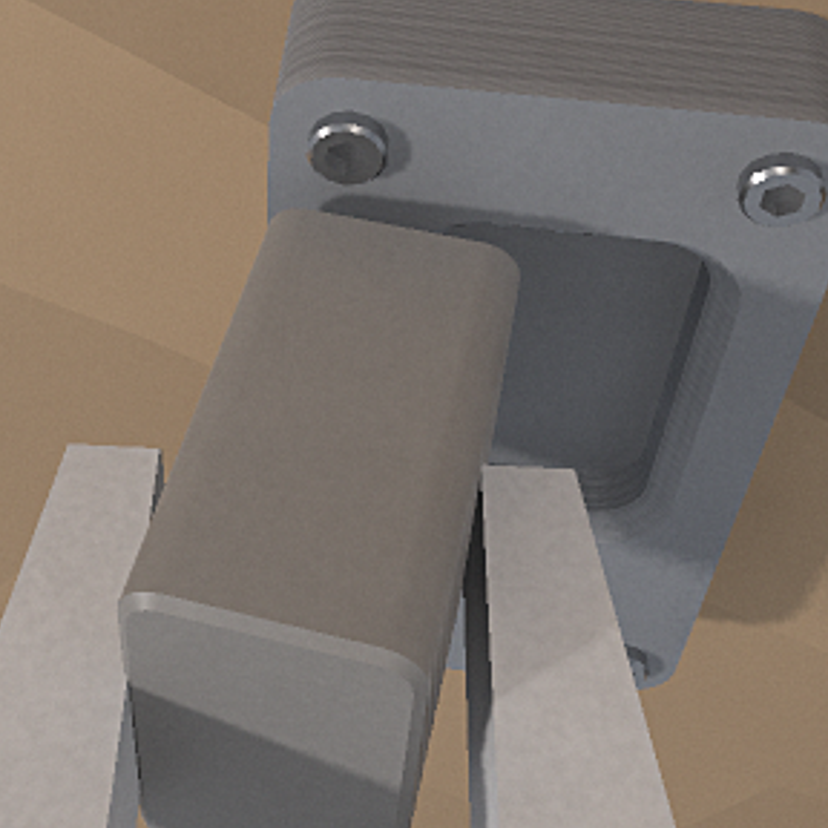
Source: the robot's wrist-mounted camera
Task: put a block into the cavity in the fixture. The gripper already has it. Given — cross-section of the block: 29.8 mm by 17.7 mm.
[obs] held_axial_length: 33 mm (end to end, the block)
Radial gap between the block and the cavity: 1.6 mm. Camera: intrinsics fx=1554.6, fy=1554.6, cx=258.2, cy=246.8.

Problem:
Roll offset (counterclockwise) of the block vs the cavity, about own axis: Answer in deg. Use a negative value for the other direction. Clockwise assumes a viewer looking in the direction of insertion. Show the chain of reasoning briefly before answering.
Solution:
Across its leading end, its midline runs from [278, 341] to [492, 386]
Matched to the cavity, that would run from [278, 341] to [492, 387]
So it's rolled about 1° counterclockwise
=> 1

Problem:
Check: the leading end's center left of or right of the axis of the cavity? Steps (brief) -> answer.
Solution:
Leading end at [383, 363], cavity at [541, 399]
Gap along the axis ≈ 3.4 mm
Pushed straight in, it lands at [387, 329]
Its miss has a component of 157.6 px left
Scale that way ≈ 13.05 px/mm
Offset = 157.6 / 13.05 = 12.1 mm
=> Left

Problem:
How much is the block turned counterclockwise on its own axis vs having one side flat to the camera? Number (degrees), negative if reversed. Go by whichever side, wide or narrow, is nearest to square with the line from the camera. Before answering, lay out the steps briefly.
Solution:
Across its leading end, its midline runs from [278, 341] to [492, 386]
Square to the camera, that would run from [279, 332] to [489, 395]
So it's rolled about 7° counterclockwise
=> 7

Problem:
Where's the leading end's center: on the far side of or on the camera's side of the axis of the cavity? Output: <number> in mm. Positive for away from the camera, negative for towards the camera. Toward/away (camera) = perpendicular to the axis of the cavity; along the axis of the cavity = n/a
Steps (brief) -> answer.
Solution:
Leading end at [383, 363], cavity at [541, 399]
Gap along the axis ≈ 3.4 mm
Pushed straight in, it lands at [387, 329]
Its miss has a component of 59.9 px towards the camera
Scale that way ≈ 8.47 px/mm
Offset = 59.9 / 8.47 = 7.1 mm
=> -7.1

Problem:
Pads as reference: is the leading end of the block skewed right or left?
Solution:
Right
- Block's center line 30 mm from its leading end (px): [279, 717]
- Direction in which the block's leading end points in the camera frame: [0.27, -0.67, 0.69]
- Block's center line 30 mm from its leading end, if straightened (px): [346, 734]
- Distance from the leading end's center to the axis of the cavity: 14.0 mm
